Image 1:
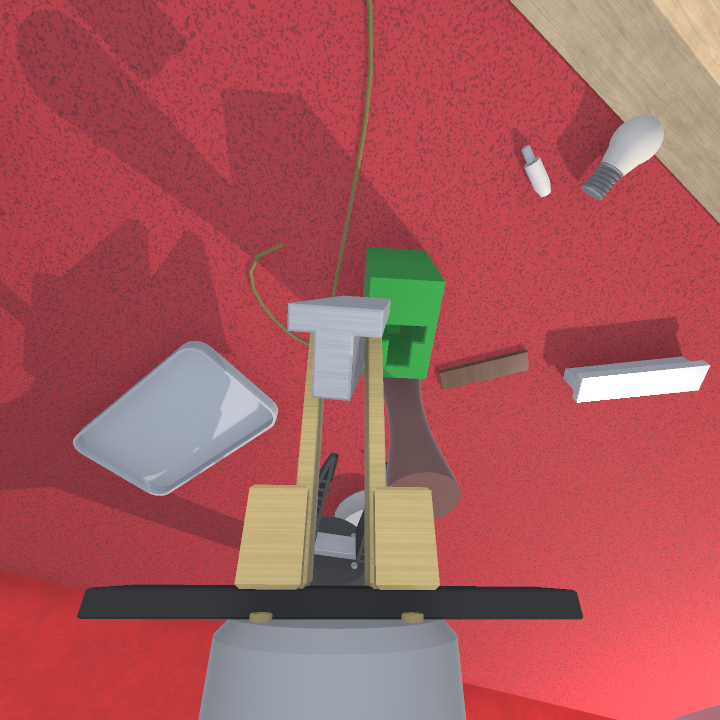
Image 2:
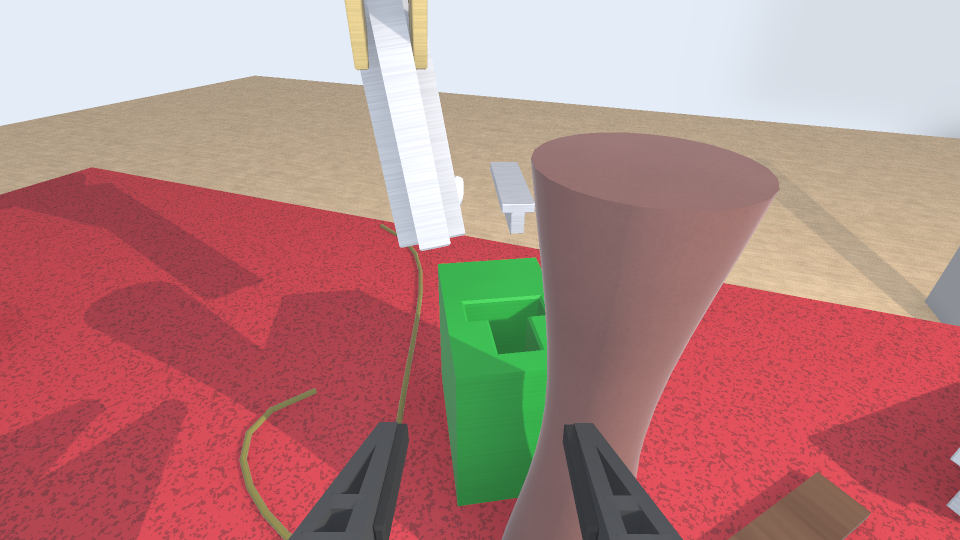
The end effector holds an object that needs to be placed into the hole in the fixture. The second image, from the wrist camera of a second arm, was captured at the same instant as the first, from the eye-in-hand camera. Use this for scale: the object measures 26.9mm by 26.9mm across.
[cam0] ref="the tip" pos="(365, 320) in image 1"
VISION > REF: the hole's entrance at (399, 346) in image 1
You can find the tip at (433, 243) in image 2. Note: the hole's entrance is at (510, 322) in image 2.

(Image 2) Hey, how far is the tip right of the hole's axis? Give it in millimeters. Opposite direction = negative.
-29.4
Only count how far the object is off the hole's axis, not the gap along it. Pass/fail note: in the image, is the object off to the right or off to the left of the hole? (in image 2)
Off to the left
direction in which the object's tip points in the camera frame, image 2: [0.18, 0.96, 0.22]
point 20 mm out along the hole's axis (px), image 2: (513, 277)
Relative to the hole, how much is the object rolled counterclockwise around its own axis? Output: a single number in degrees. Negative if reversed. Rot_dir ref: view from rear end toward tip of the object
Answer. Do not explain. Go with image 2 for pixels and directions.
1.1
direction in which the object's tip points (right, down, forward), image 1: [0.10, -0.20, 0.98]
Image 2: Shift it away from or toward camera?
Toward
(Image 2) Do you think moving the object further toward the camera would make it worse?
No
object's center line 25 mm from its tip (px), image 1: (361, 325)
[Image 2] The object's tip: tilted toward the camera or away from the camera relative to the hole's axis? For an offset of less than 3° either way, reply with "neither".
toward
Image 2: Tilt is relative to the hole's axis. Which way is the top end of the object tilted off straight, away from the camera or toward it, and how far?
Away from the camera, 18.9 degrees
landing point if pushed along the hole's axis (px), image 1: (364, 306)
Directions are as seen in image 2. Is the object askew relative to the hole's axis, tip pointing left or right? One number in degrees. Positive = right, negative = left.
11.0
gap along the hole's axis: 20.6 mm
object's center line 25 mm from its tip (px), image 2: (420, 179)
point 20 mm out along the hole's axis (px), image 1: (403, 362)
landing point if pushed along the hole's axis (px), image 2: (435, 287)
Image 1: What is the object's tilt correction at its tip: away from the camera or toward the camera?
The tip needs 21.5° toward the camera.
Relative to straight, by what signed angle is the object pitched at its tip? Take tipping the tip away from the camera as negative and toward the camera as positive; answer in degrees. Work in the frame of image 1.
-21.5°
